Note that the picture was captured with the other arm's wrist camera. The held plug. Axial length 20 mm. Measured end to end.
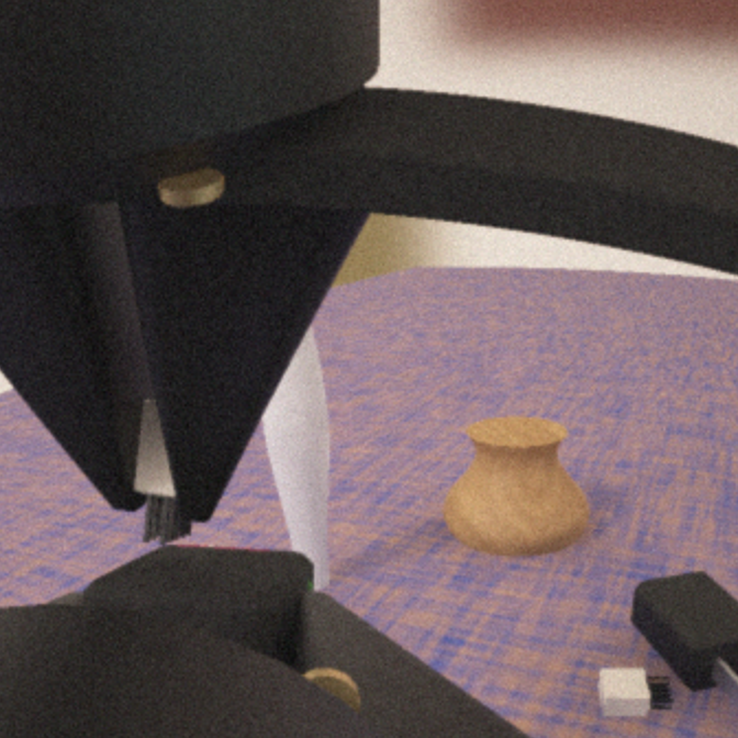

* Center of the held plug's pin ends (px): [167, 538]
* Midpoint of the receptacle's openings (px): [168, 564]
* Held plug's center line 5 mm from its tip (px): [171, 504]
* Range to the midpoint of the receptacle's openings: 11.3 cm
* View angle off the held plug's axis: 79°
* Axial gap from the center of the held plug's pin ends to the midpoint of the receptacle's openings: 3.9 mm
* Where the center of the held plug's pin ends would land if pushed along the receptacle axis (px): [168, 564]
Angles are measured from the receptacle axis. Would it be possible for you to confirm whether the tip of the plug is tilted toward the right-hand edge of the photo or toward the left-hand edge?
It is tilted toward the left-hand edge.
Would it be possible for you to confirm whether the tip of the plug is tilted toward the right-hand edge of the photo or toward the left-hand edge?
It is tilted toward the left-hand edge.
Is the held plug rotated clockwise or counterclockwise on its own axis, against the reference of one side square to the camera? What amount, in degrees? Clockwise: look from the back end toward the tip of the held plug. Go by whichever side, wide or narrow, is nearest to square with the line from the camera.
Clockwise, 21°
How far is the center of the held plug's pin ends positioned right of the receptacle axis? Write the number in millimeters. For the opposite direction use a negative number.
0.0
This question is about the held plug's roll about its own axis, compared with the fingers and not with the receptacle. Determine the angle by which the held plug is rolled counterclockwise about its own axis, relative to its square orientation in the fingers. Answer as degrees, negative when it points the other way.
0
